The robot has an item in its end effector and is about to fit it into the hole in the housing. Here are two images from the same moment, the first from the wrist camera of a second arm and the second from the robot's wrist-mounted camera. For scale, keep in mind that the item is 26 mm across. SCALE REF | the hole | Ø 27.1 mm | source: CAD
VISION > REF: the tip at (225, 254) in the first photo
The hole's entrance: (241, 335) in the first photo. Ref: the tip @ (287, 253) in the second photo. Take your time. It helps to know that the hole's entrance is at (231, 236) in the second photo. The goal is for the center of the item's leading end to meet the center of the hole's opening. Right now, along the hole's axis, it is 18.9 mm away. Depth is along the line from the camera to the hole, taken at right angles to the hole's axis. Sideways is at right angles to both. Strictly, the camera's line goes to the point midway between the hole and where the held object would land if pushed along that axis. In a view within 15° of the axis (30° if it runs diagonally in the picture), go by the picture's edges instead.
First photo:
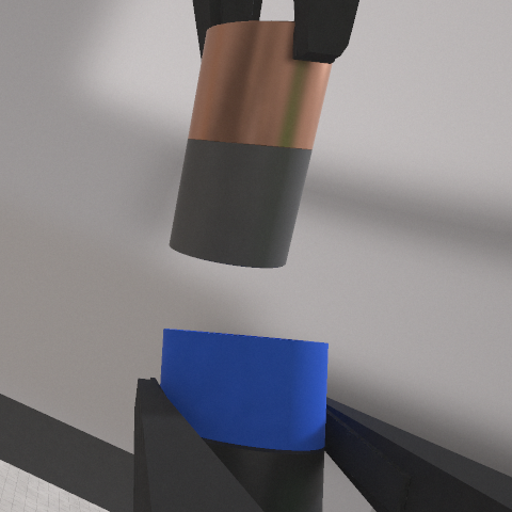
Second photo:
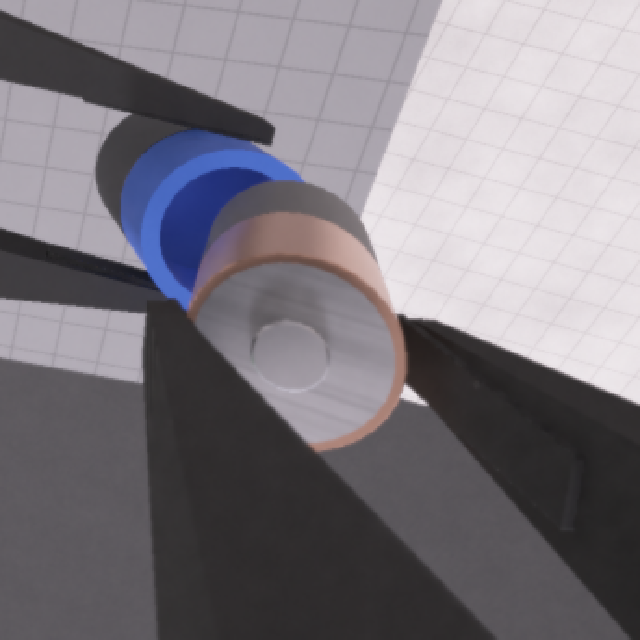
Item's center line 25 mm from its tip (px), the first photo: (246, 148)
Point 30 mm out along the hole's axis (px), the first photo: (247, 207)
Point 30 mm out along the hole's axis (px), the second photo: (286, 290)
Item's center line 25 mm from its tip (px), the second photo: (288, 295)
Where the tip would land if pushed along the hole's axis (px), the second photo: (252, 223)
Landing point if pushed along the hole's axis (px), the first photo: (221, 333)
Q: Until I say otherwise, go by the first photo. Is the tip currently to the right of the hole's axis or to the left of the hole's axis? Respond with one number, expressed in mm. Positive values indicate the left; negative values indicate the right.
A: 4.3
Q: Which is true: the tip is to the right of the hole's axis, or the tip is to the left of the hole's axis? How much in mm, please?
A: Left, 4.3 mm
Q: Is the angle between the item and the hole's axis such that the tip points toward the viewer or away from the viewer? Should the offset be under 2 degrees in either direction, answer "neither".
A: Away
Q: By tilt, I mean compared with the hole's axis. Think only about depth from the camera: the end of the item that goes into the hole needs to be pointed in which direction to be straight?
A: Toward the camera
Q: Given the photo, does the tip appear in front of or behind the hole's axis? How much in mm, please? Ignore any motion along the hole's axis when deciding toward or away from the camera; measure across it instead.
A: Behind, 1.9 mm
